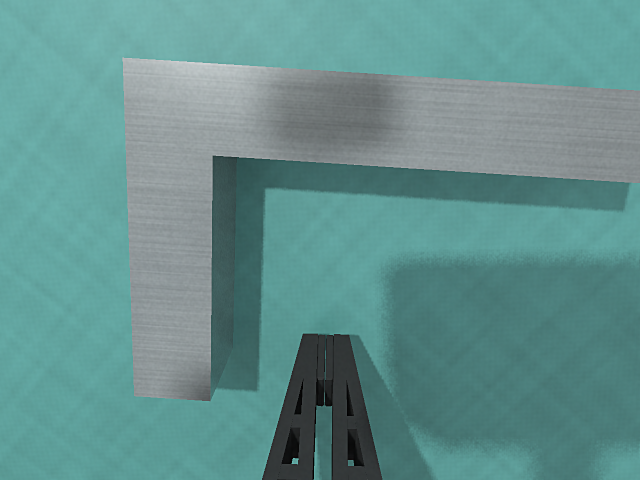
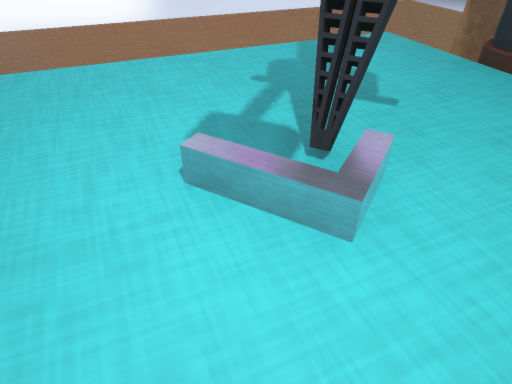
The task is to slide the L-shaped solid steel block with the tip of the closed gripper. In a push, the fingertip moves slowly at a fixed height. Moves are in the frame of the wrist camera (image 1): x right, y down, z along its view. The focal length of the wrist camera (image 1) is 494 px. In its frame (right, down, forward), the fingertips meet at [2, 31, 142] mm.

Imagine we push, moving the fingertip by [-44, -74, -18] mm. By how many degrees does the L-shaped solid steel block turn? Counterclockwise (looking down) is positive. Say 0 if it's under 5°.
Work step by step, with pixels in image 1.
The push goes from [325, 348] to [152, 69].
In image 1, it goes mostly up.
The center of mass is at [312, 173].
The push's line passes left of the center of mass.
Pushing up, left of the center of mass, turns it clockwise.
Answer: -34

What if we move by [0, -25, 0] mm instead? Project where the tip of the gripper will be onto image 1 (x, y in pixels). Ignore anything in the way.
[325, 261]

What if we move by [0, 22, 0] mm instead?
[325, 425]

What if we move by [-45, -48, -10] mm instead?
[158, 176]

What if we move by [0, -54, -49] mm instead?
[328, 120]
